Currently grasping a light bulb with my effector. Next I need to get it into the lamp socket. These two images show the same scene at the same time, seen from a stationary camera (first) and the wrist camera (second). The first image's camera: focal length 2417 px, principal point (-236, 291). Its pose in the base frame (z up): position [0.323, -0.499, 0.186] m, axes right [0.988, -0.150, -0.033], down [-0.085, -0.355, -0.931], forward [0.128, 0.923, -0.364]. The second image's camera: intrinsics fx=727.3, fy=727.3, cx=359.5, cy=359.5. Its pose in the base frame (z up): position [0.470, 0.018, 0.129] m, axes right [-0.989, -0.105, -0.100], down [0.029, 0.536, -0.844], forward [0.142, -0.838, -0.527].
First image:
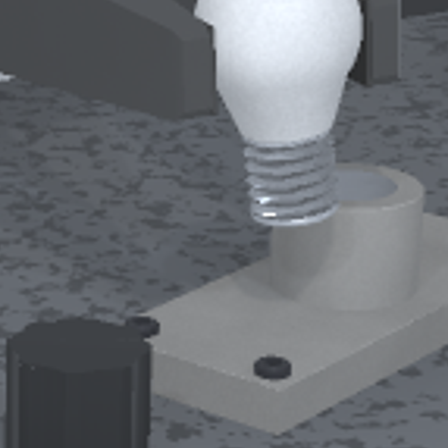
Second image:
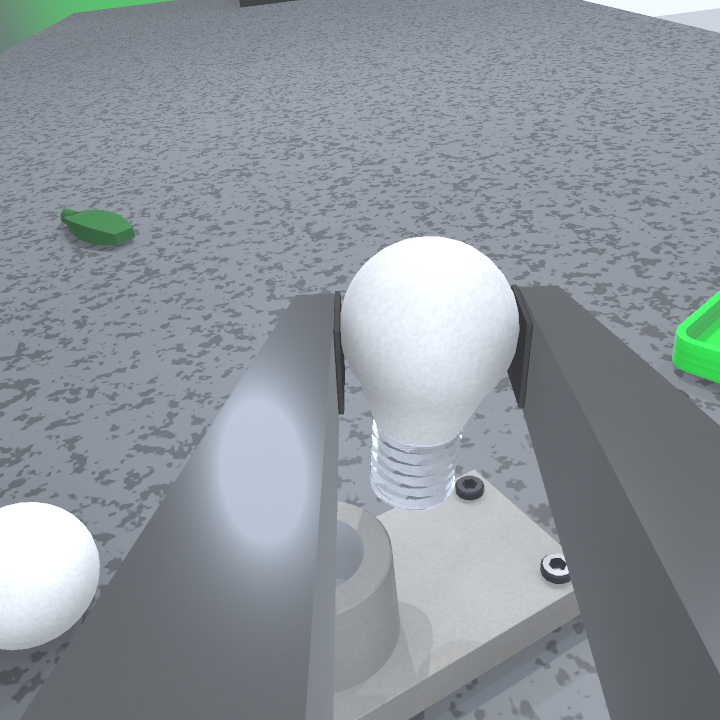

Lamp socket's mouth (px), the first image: (348, 185)
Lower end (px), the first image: (295, 211)
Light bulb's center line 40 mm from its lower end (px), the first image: (274, 7)
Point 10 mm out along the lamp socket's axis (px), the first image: (351, 136)
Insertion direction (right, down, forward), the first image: [0.03, 0.93, 0.36]
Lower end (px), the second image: (411, 483)
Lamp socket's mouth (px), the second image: (313, 553)
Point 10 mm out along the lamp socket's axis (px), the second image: (306, 513)
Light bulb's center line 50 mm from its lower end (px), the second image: (436, 250)
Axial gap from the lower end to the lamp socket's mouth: 1.9 mm
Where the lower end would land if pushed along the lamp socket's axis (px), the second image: (411, 490)
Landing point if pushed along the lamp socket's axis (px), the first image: (294, 220)
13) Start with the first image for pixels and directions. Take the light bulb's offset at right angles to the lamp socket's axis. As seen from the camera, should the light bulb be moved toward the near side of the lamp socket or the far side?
far
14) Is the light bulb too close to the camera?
Yes.
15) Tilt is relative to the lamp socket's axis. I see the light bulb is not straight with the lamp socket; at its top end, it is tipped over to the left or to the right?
It is tipped to the left.
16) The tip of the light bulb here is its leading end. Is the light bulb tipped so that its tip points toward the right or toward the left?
Its tip points toward the right.
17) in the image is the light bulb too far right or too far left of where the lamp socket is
too far left
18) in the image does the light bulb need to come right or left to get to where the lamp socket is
right
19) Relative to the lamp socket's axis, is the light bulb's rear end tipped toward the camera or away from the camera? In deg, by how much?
Toward, 3°
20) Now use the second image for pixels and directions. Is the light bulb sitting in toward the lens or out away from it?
out
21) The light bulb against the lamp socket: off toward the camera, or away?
away
